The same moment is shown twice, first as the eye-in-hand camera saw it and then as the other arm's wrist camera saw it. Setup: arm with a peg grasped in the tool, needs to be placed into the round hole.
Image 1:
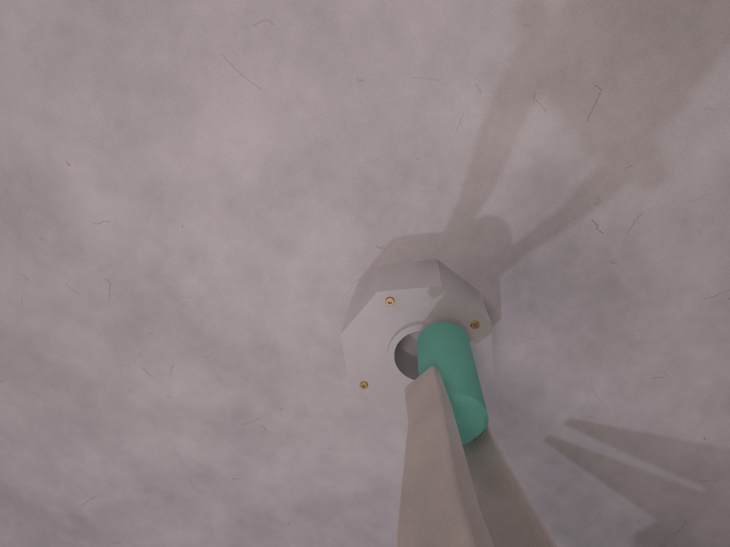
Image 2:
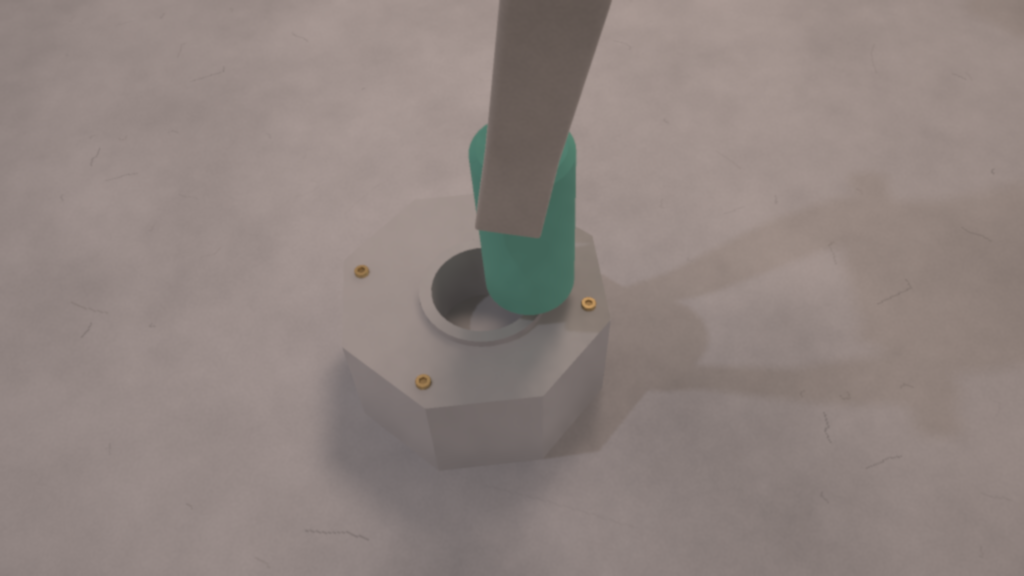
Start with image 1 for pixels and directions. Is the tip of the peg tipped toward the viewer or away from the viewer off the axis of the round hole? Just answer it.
toward

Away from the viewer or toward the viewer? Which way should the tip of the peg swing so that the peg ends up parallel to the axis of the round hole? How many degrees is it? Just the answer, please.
away, 3°

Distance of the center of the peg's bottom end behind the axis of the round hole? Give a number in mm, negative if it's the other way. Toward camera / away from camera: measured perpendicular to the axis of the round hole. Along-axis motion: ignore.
-9.9

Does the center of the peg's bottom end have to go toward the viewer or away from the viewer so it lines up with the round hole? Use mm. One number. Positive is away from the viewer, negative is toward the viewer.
9.9
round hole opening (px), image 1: [423, 356]
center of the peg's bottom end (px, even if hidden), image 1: [442, 341]
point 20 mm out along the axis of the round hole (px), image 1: [425, 378]
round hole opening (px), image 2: [483, 287]
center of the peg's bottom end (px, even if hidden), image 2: [530, 281]
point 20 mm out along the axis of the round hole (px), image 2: [479, 247]
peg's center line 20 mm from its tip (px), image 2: [527, 242]
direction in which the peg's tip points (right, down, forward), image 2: [0.05, 0.57, 0.82]
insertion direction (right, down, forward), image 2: [0.02, 0.60, 0.80]
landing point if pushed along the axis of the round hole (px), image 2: [530, 285]
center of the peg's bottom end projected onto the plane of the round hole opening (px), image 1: [442, 339]
